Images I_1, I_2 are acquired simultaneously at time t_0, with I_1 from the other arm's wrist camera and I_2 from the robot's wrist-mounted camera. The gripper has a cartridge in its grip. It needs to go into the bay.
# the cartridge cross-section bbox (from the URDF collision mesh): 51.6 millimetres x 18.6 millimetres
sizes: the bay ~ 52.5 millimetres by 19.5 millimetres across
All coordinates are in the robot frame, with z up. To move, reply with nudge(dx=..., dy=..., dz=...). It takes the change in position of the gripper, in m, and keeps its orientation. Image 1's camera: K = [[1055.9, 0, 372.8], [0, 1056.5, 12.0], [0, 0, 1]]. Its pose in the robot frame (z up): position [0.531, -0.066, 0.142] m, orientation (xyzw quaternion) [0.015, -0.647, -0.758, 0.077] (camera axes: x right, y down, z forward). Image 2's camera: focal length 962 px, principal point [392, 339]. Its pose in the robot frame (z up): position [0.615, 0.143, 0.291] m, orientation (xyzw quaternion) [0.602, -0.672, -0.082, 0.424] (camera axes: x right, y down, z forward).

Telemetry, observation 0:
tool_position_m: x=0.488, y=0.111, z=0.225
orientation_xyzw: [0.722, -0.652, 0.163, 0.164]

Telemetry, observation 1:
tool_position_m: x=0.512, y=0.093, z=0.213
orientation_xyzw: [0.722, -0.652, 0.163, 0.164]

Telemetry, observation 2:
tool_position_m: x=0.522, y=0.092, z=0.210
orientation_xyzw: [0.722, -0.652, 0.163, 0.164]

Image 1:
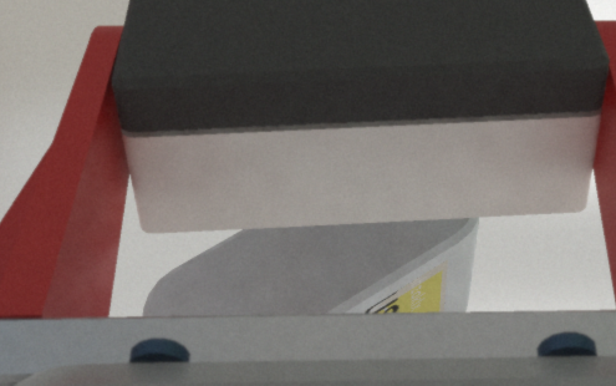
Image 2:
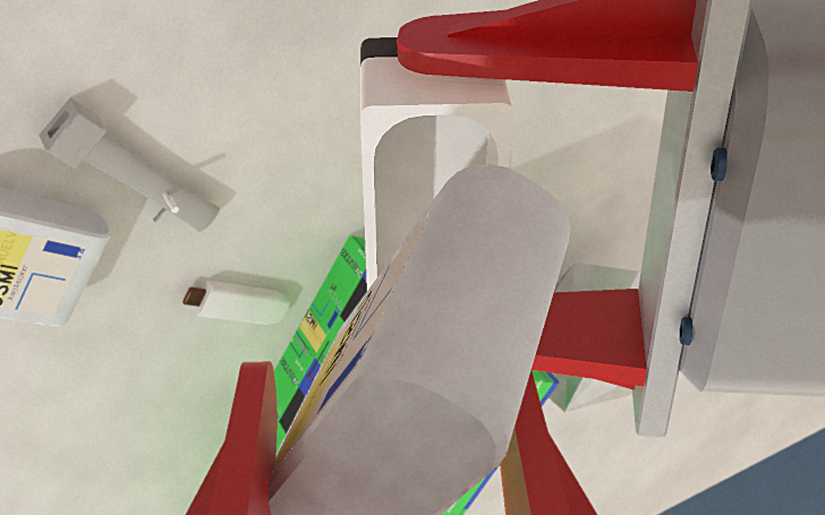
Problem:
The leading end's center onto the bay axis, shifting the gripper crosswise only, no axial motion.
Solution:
nudge(dx=-0.007, dy=0.000, dz=0.000)
